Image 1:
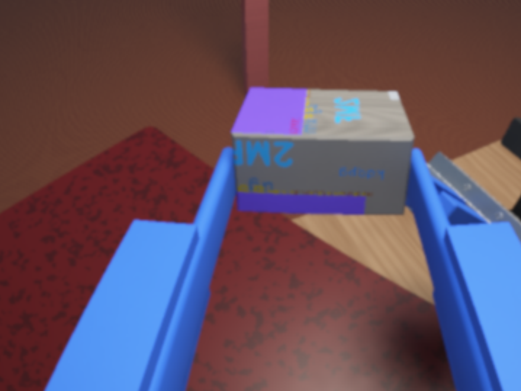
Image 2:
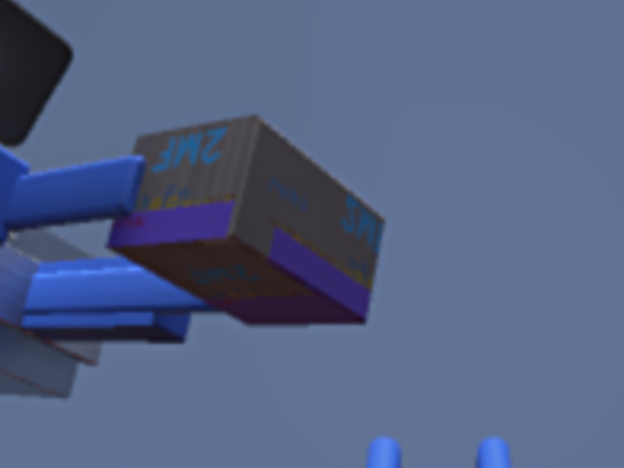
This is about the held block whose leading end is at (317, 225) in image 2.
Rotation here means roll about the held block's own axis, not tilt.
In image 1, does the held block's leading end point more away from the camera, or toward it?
Away

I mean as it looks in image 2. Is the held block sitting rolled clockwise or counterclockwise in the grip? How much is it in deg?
Counterclockwise, 1°
